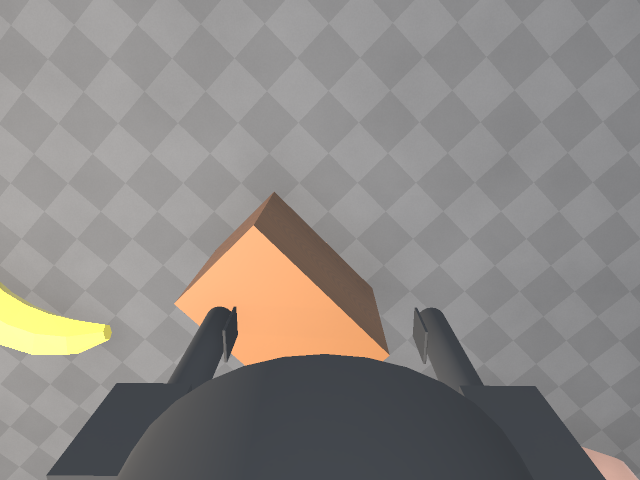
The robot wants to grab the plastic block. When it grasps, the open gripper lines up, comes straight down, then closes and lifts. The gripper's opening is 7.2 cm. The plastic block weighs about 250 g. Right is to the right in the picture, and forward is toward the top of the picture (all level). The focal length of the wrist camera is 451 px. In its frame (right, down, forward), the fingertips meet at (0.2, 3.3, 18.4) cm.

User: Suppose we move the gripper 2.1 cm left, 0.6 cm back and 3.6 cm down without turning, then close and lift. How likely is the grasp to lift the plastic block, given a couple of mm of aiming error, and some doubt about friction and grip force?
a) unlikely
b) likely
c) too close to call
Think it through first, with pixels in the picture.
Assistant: Open fingertips: (208, 298) and (354, 299)
Their height above the table: 3.9 cm
Way in: a finger hits the plastic block at (360, 327).
Answer: a

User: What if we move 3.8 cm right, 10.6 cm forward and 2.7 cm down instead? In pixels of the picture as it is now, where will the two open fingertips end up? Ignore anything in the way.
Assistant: (331, 50) and (512, 50)

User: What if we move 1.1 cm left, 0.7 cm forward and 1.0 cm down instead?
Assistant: (215, 295) and (383, 296)

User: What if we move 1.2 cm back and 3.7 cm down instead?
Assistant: (252, 309) and (398, 310)

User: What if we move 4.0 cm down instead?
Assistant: (252, 284) and (398, 285)
